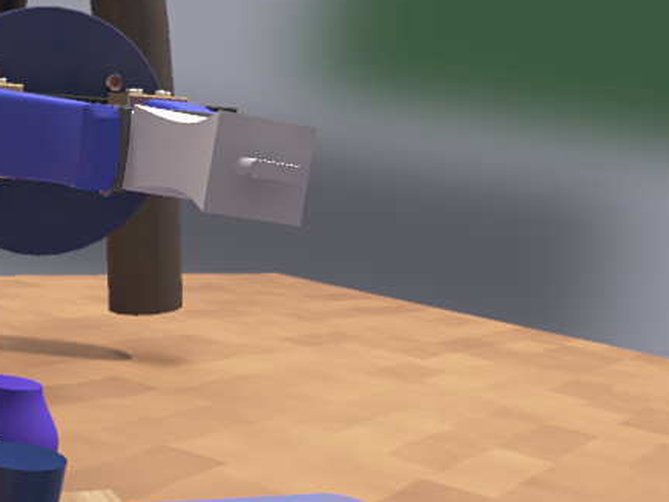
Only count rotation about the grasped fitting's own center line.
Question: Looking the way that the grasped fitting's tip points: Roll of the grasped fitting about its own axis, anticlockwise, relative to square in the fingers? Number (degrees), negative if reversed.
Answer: +6
